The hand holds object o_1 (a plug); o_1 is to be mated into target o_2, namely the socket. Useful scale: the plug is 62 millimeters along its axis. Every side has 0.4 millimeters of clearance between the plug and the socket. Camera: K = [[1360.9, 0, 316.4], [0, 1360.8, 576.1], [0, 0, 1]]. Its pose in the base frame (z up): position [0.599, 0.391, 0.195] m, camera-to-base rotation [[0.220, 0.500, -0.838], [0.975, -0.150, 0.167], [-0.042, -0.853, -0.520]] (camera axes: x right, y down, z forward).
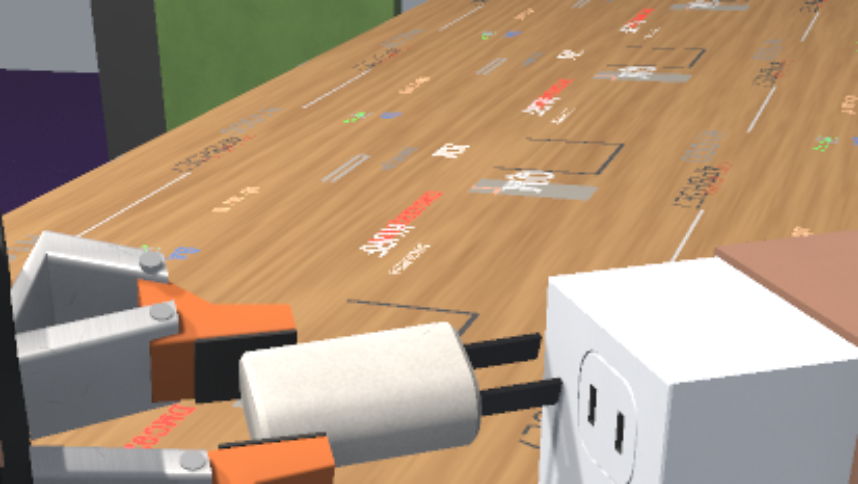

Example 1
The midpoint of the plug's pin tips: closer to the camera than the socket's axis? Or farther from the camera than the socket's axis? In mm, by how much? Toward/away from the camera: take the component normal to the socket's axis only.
farther, 25.4 mm

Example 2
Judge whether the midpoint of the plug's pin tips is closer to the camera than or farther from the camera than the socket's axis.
farther

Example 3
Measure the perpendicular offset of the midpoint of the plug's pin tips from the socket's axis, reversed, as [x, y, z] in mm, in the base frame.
[27.7, 0.0, 0.8]

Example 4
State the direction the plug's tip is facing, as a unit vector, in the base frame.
[0.00, 1.00, 0.03]

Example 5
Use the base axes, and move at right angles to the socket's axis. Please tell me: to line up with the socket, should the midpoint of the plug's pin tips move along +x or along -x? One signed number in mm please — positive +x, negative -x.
+27.7

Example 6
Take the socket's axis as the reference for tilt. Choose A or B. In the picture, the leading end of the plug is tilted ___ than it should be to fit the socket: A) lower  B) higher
B

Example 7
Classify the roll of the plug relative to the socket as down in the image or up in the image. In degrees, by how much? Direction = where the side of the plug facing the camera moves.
down, 24°

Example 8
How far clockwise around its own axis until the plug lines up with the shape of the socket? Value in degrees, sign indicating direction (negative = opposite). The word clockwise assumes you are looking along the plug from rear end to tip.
-24
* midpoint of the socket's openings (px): (605, 419)
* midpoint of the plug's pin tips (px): (549, 367)
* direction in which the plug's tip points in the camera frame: [0.97, -0.18, 0.15]

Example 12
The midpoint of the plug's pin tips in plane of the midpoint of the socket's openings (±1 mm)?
yes
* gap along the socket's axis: 0.3 mm
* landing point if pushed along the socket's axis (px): (551, 367)
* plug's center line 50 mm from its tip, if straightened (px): (308, 399)
